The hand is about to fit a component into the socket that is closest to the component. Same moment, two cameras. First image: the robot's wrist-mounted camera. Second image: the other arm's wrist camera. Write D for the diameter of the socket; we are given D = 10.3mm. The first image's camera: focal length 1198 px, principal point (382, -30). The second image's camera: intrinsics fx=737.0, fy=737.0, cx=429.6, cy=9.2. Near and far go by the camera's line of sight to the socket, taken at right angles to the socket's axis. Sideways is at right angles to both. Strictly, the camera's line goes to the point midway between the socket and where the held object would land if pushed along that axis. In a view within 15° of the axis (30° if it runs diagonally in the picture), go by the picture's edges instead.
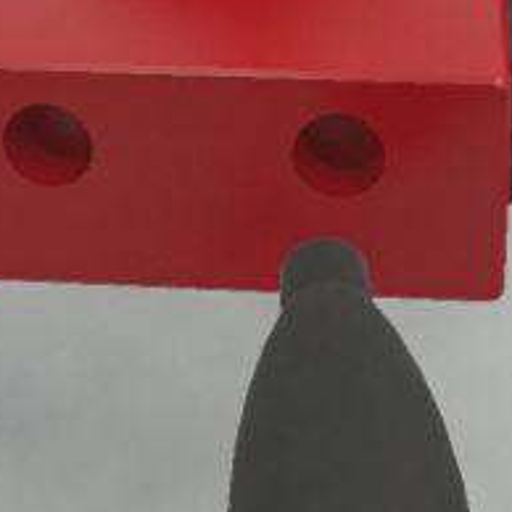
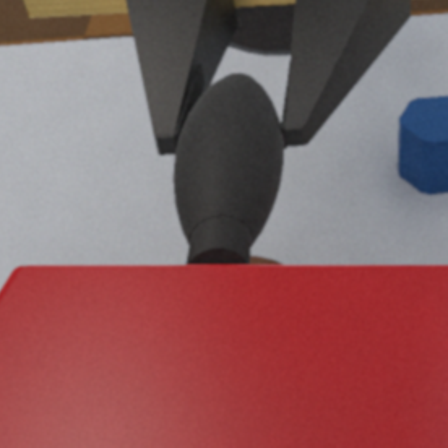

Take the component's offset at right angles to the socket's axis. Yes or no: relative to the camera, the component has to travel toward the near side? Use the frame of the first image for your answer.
Yes
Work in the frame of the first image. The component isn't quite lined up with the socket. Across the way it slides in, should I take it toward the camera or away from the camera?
toward
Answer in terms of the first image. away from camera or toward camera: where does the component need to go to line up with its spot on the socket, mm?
toward camera, 6 mm
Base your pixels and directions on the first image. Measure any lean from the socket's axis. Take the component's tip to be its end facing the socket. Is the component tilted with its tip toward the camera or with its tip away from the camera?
It's tilted 5° with its tip toward the camera.
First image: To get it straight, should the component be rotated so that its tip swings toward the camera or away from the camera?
Away from the camera
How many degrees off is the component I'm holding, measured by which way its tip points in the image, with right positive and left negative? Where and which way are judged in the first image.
-12°
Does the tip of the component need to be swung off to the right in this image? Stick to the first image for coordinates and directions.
Yes.
